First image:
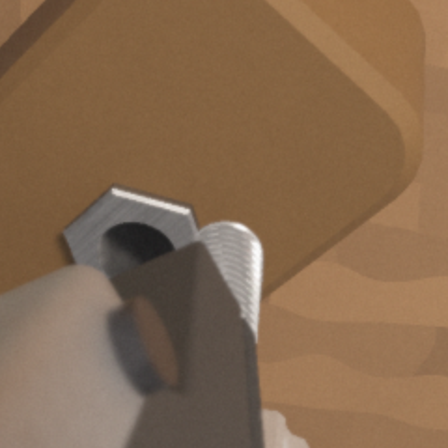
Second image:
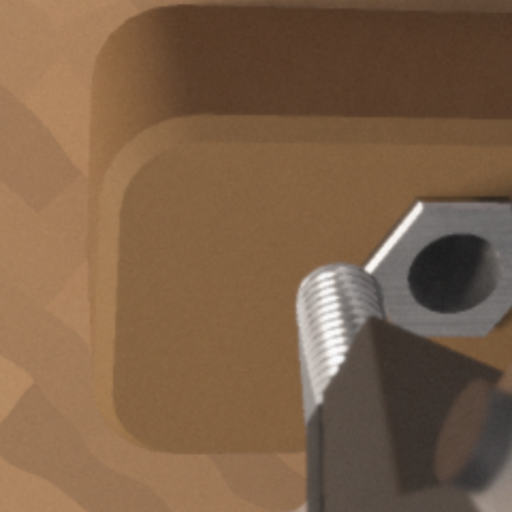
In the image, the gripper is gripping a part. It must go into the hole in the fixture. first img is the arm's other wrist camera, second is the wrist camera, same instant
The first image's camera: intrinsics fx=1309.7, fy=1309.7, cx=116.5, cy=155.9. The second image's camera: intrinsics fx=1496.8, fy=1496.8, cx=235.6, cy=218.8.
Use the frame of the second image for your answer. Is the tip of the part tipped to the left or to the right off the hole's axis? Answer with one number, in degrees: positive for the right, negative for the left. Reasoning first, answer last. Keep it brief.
Tip at [339, 297]
10 mm back along its center line: [347, 362]
If it were straight, that would be at [359, 362]
The difference has a component of 11.3 px to the left
At about 11.78 px/mm, that's 11.3 / 11.78 = 1.0 mm
Its back end leans asin(1.0 / 10) = 6° that way, so its tip points to the right
So: 6

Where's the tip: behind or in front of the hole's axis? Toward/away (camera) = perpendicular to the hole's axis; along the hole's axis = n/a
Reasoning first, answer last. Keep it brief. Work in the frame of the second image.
The second image: tip at [339, 297], hole at [454, 274]
The first image: tip at [225, 252], hole at [137, 256]
Let g be the gap along the axis, d the offset away from the second image's camera, and s the offset to the right in the second image
s ≈ -10.9 mm
In the second image it looks -2.1 mm out along the axis: 0.59 g + 0.8 d + 0.05 s = -2.1
In the first image it looks 8.7 mm across the axis (right is positive): -1.0 d - 0.03 s = 8.7
Solving: g = 8.7 mm, d = -8.4 mm
So: in front

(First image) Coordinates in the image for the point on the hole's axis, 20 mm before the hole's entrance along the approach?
[99, 367]

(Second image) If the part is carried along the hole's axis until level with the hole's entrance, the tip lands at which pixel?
[324, 246]

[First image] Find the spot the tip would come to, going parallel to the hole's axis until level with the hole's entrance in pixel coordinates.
[236, 208]

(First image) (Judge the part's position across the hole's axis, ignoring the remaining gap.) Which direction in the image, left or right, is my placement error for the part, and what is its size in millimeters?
Right, 9.2 mm
